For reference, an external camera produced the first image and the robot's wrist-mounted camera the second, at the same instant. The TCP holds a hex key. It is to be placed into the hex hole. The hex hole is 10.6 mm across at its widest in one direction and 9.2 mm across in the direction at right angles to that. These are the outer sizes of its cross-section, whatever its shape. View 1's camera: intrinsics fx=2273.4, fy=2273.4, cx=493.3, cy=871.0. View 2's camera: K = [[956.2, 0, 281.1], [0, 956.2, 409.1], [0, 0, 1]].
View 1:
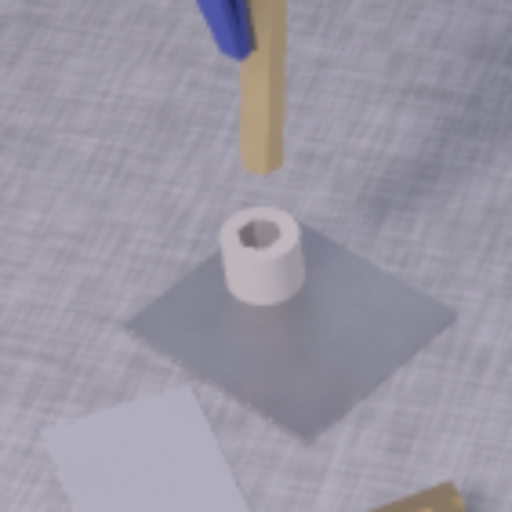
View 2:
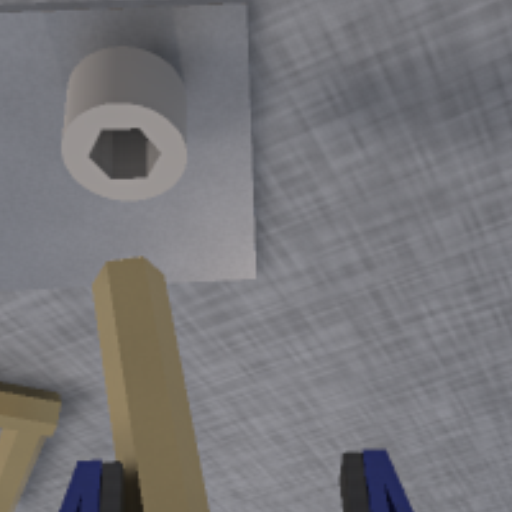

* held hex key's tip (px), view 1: (260, 163)
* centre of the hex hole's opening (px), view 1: (259, 233)
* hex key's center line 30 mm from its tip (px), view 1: (263, 39)
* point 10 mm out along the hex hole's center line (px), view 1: (254, 198)
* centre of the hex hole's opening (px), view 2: (124, 154)
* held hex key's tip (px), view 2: (127, 276)
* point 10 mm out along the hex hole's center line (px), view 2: (122, 202)
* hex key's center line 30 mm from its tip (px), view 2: (158, 466)
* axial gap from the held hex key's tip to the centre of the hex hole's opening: 20.9 mm
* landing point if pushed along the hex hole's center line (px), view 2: (131, 171)
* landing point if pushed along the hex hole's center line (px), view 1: (271, 238)

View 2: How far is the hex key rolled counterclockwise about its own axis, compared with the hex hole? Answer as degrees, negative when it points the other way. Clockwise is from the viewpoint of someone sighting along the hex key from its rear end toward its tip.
-1

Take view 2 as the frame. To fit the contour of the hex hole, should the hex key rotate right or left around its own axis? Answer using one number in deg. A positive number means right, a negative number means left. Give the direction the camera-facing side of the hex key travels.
-1

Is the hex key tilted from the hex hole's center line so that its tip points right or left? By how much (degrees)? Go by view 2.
left, 9 degrees

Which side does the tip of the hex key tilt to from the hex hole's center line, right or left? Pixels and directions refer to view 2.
left

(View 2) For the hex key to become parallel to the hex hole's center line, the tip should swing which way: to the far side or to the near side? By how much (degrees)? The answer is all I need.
far side, 1 degree

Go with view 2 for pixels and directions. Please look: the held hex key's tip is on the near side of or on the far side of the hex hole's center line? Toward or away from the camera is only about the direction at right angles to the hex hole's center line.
far side

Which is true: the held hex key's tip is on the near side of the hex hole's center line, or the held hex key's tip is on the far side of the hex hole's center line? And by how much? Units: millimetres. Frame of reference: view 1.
near side, 2.1 mm

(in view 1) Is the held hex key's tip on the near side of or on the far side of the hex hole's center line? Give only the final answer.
near side
